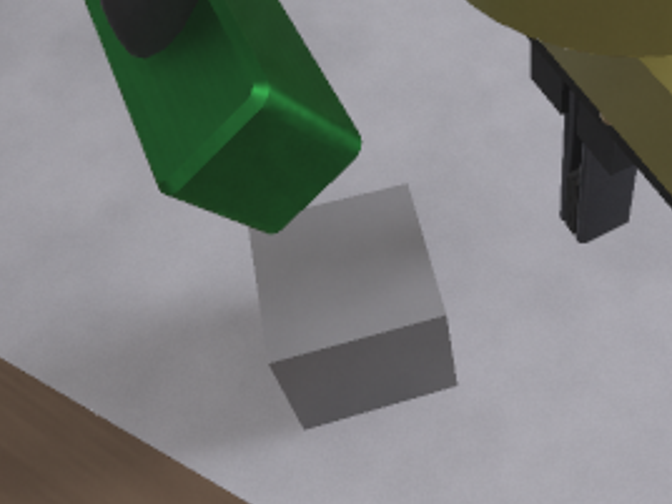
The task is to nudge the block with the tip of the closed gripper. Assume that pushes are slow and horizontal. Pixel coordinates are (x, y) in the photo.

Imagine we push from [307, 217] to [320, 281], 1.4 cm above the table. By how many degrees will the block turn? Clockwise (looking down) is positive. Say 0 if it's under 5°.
-14
